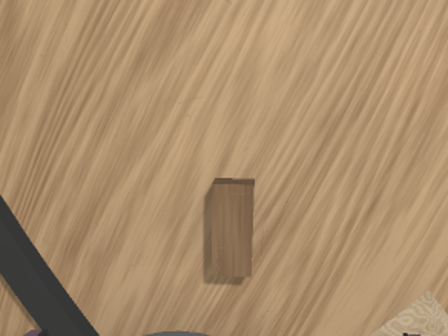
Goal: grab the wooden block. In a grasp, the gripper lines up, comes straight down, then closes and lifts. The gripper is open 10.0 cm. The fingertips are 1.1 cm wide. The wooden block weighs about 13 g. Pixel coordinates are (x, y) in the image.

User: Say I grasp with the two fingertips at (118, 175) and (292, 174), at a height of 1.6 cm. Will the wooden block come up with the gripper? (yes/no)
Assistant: no
